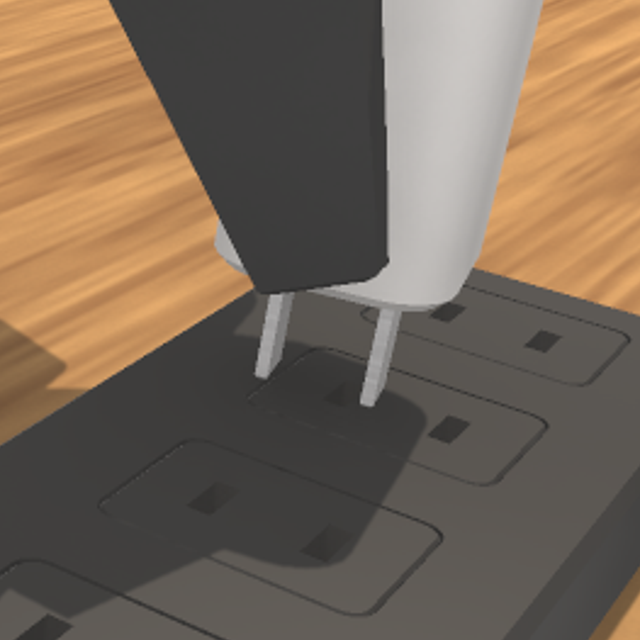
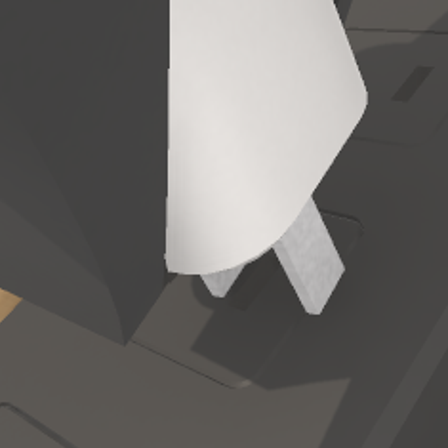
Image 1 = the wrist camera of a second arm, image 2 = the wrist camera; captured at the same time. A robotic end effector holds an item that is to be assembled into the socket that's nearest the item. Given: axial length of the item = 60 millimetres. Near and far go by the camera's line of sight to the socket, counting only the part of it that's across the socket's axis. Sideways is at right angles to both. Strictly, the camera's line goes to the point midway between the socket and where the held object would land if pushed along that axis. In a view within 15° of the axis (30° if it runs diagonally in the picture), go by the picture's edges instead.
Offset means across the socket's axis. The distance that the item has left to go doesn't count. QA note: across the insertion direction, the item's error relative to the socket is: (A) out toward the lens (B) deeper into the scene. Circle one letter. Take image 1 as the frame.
B
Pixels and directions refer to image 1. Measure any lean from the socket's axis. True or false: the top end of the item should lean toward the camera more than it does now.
False
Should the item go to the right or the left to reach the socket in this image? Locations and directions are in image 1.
The right
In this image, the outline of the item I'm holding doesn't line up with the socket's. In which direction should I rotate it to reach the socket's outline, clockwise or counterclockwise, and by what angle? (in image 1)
Clockwise, 9°.
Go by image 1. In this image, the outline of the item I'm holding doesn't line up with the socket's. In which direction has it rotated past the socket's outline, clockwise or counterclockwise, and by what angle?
Counterclockwise, 9°.
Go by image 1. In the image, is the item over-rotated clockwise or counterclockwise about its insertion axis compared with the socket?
counterclockwise
